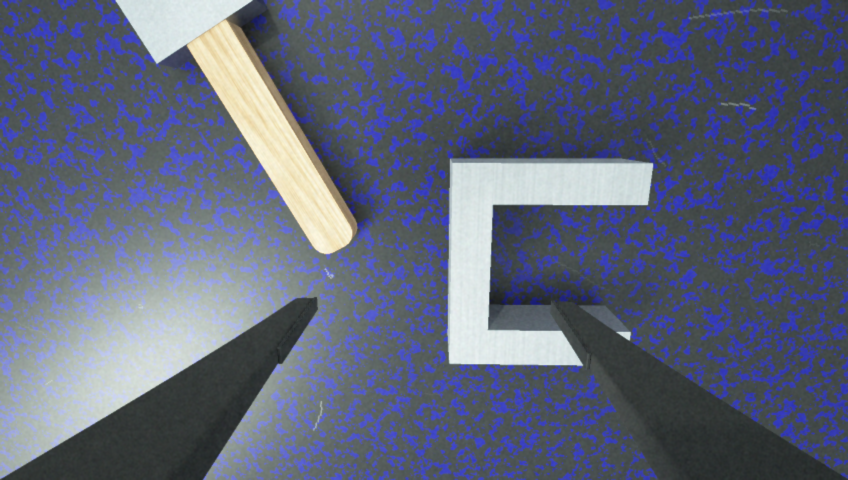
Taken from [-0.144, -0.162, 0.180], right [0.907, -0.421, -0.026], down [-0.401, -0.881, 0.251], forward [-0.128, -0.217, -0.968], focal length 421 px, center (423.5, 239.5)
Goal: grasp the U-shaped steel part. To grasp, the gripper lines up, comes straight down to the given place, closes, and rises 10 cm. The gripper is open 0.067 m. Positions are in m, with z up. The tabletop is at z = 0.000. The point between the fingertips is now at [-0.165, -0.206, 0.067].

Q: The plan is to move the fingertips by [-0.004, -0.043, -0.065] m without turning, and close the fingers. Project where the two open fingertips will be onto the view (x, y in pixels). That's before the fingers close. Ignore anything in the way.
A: [391, 329] and [537, 332]

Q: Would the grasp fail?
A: Yes

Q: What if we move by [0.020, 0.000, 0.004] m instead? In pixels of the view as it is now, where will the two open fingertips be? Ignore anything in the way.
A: [378, 280] and [625, 284]

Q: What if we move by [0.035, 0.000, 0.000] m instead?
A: [426, 255] and [670, 258]

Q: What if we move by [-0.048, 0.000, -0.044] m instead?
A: [243, 305] and [409, 308]

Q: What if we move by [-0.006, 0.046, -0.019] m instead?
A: [248, 160] and [463, 162]
